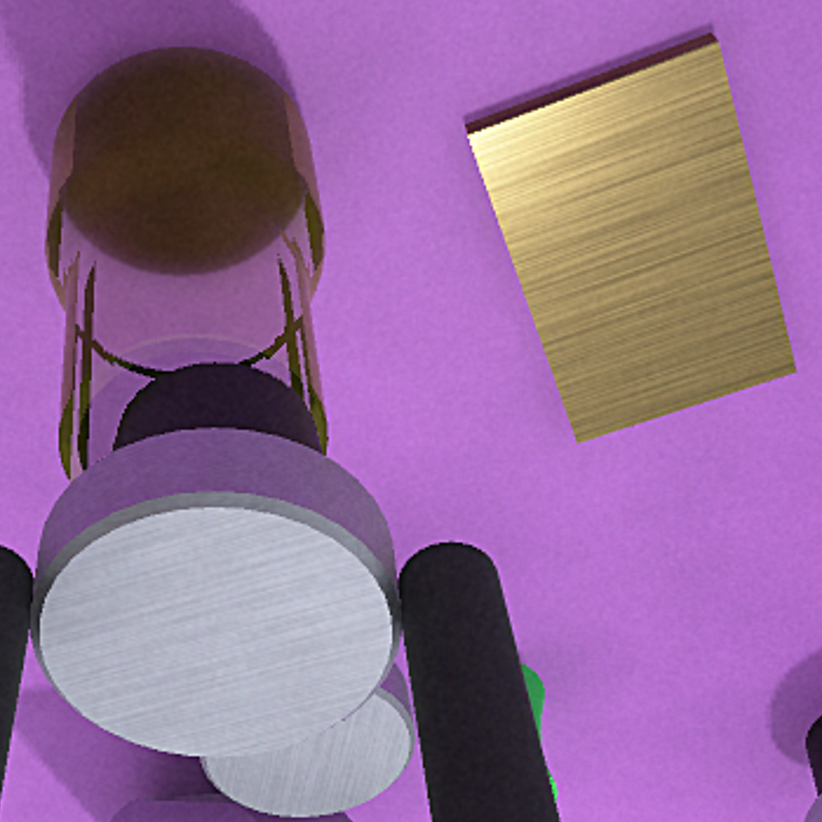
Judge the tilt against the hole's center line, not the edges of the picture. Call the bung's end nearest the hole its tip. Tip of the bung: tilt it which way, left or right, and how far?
2° to the left
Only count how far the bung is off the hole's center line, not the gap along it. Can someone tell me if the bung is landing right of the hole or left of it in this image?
It's landing right of it.
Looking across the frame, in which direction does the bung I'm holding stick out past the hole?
To the right.
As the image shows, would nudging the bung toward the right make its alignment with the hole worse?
Yes
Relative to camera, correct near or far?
Far
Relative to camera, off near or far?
Near
